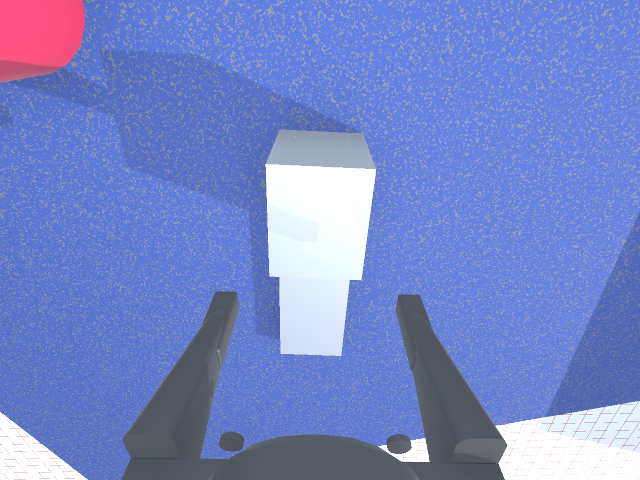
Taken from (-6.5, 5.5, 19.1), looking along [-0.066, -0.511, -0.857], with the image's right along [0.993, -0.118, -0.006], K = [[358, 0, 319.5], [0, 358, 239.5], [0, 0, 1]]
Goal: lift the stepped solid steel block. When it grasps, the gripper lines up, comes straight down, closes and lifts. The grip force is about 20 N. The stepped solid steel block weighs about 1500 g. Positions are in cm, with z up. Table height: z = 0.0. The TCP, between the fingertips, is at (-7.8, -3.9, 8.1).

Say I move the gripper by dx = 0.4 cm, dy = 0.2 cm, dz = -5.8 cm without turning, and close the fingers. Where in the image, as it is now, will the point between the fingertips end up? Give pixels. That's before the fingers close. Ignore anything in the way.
(326, 226)

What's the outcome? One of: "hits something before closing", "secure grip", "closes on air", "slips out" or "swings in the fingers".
secure grip

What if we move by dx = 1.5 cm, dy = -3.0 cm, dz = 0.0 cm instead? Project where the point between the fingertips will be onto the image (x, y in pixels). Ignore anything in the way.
(359, 350)

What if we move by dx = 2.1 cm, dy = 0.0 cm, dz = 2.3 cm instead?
(379, 341)

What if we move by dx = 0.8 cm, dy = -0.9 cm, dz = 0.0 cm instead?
(340, 317)

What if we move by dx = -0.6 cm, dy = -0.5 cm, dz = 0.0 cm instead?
(305, 313)

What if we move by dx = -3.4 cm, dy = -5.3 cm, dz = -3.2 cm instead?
(270, 340)

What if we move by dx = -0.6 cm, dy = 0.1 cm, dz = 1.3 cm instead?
(299, 324)

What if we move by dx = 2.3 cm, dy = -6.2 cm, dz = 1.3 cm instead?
(384, 421)
